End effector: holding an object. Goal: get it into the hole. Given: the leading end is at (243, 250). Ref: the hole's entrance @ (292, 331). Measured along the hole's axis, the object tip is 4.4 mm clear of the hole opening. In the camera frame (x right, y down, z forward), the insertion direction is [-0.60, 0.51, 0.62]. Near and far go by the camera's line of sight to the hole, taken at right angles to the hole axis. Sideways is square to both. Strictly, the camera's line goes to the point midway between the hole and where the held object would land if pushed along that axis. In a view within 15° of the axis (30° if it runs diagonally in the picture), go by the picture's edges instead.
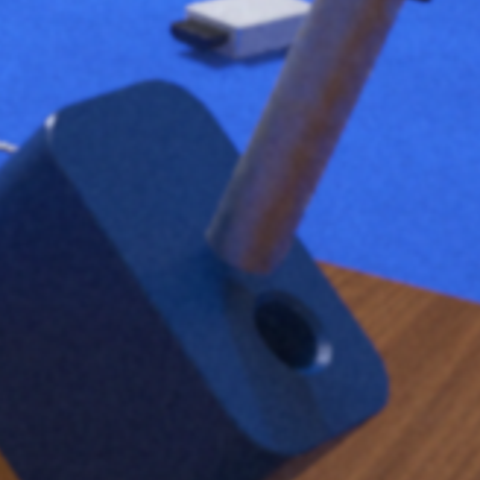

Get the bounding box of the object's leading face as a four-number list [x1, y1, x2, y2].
[206, 226, 280, 273]
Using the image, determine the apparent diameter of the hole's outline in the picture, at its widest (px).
82
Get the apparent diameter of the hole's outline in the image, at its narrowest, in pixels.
49
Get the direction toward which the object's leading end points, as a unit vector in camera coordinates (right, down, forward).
[-0.36, 0.79, 0.50]
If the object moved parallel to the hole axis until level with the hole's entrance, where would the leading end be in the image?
(227, 264)
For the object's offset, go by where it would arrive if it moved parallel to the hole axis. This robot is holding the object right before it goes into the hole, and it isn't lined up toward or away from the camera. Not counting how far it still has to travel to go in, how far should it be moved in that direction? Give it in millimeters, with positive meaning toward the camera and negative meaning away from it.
-2 mm
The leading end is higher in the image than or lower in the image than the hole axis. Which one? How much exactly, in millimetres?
15 mm higher
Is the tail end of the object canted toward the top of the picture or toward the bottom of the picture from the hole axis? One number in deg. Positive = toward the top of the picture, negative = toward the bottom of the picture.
21
